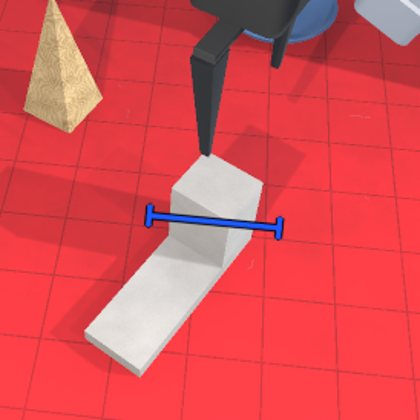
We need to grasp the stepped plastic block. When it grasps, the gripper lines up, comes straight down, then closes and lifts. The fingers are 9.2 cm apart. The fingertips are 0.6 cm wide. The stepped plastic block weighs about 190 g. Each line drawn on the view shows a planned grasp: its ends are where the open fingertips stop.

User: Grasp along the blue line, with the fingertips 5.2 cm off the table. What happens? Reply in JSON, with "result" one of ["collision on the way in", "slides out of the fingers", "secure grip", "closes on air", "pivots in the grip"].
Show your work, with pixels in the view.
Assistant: Open fingertips: (149, 215) and (279, 228)
Way in: clear.
The fingers overlap it by 2.0 cm from their tips.
They meet a corner or a slope.
That's too steep for friction to hold.
Answer: {"result": "slides out of the fingers"}
